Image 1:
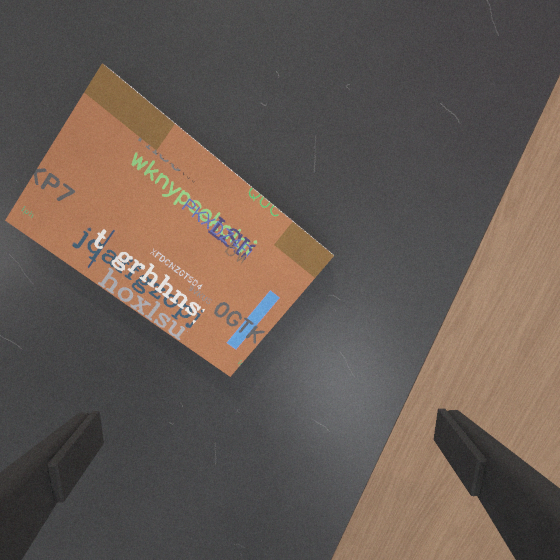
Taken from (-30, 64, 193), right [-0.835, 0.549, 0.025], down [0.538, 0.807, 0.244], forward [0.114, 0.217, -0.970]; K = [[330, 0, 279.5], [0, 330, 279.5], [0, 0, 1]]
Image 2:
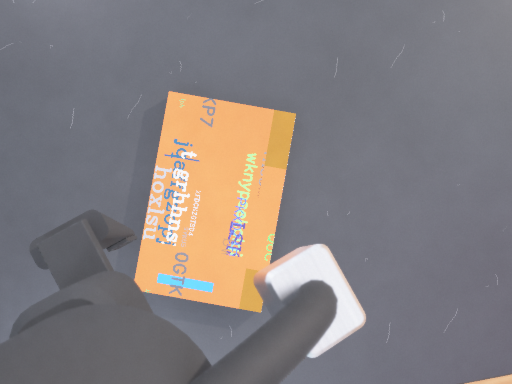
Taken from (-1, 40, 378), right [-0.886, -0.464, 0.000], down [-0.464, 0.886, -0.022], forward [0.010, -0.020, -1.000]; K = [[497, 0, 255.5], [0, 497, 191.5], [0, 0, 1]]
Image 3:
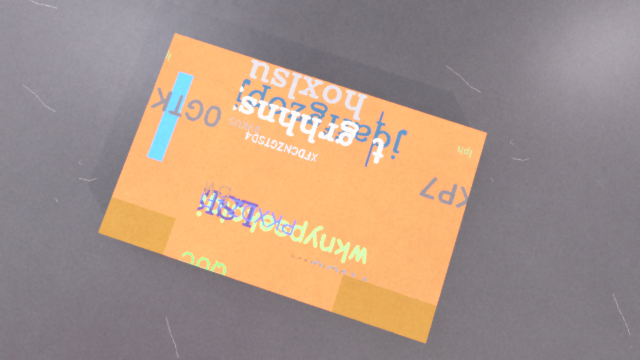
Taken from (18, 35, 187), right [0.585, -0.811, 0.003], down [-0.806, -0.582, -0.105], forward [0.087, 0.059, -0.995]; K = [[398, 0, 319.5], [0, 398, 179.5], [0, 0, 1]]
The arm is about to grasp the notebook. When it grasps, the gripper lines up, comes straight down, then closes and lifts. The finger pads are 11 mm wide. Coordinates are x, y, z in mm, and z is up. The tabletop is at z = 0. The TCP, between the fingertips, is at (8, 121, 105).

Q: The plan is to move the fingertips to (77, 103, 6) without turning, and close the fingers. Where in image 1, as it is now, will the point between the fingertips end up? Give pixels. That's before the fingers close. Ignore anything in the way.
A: (160, 351)

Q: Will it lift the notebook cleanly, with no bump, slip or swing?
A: No.

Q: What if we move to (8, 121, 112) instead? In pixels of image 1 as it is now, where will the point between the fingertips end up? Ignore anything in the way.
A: (270, 439)

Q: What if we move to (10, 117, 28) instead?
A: (263, 325)

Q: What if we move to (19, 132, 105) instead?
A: (260, 467)

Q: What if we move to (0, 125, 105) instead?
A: (301, 422)

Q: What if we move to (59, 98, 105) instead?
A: (92, 452)

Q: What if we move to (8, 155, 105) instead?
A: (328, 498)

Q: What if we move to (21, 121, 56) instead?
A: (246, 366)
